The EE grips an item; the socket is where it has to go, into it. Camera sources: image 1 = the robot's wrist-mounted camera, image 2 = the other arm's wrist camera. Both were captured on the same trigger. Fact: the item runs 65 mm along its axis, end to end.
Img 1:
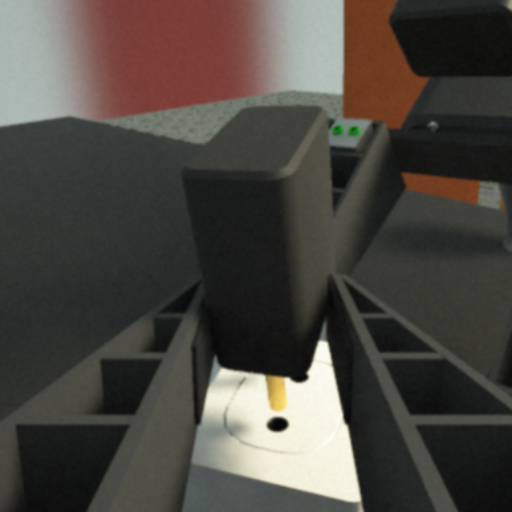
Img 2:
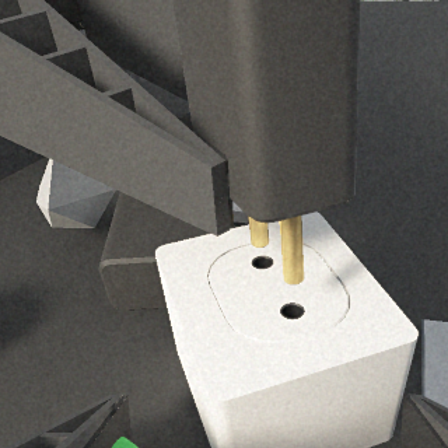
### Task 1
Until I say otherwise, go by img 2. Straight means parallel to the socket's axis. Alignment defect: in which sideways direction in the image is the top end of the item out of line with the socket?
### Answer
Left
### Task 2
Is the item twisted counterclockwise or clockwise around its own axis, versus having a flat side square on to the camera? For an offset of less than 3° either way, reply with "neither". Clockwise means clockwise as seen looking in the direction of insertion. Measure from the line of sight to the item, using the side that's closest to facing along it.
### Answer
counterclockwise
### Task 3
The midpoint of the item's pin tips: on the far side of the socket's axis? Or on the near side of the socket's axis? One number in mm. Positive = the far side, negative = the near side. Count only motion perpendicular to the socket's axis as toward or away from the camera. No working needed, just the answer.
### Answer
0.0
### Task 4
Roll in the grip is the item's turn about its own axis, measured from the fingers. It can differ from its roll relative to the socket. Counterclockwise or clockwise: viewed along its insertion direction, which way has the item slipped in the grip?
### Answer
It has slipped clockwise in the grip.
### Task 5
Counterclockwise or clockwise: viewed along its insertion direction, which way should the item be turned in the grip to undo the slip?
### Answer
It should be turned counterclockwise in the grip.
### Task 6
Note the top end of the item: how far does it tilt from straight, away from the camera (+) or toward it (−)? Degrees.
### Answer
8°
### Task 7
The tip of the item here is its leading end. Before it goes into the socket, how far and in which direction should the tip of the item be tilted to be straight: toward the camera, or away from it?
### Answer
8° away from the camera
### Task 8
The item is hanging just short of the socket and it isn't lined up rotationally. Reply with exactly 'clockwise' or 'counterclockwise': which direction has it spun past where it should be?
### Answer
counterclockwise
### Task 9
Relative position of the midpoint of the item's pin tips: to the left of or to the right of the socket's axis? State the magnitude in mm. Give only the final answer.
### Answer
0.0 mm
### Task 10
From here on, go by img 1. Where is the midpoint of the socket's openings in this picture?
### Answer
[289, 399]
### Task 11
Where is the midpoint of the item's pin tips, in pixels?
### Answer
[288, 376]
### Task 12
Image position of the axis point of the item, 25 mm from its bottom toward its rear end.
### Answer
[279, 296]
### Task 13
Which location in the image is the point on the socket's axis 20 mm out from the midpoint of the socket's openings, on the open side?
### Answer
[286, 331]
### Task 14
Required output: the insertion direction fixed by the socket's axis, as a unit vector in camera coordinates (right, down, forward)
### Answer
[0.04, 0.94, 0.34]
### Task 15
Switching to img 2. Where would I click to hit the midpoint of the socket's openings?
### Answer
[276, 285]
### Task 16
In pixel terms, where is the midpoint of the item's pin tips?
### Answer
[276, 261]
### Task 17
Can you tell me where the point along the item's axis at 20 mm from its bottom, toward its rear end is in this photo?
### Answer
[269, 174]
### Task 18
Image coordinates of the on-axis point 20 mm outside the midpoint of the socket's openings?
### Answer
[274, 210]
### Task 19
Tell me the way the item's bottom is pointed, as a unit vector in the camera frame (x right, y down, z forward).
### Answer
[0.08, 0.79, 0.60]
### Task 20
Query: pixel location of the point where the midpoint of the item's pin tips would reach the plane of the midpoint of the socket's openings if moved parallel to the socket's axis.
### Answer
[276, 285]
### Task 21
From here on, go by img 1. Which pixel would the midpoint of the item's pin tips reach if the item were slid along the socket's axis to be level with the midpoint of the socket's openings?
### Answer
[289, 399]
